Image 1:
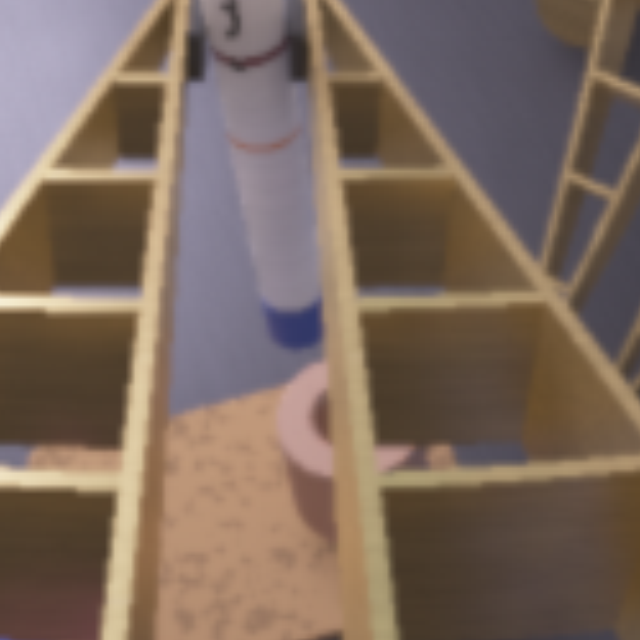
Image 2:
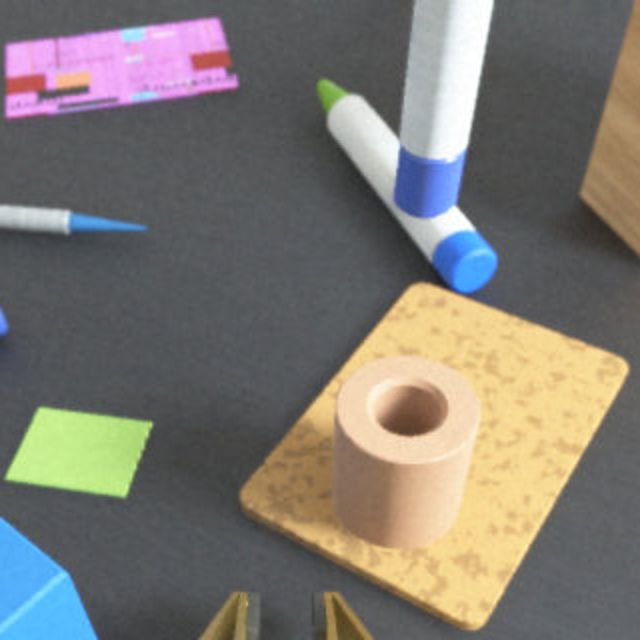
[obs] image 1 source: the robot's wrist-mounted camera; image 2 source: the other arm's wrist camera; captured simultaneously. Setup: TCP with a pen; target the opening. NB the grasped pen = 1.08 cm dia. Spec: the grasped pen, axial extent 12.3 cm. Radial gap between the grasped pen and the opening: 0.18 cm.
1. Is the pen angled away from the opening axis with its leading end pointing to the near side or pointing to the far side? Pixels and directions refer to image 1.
Near side
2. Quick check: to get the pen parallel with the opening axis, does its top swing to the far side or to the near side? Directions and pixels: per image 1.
Near side
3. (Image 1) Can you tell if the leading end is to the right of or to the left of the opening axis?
Left
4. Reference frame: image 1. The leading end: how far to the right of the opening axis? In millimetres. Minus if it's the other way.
-6.7
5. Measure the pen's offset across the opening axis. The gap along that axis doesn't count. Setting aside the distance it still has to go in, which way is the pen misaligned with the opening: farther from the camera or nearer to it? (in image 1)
Nearer
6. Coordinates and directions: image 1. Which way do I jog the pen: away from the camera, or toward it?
away
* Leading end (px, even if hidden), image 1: (299, 327)
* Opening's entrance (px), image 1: (350, 415)
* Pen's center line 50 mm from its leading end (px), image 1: (264, 127)
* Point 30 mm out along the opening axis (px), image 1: (339, 334)
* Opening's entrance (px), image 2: (407, 406)
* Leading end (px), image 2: (423, 202)
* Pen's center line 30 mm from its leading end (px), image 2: (448, 30)
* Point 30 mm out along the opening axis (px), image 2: (421, 294)
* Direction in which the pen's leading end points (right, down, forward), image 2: [0.02, 0.58, 0.81]
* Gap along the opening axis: 42.9 mm
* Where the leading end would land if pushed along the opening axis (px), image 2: (403, 374)
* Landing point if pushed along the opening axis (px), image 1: (321, 446)
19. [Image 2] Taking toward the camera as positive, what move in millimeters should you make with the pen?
8.9 mm
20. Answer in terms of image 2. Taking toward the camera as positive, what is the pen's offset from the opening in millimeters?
-8.9 mm
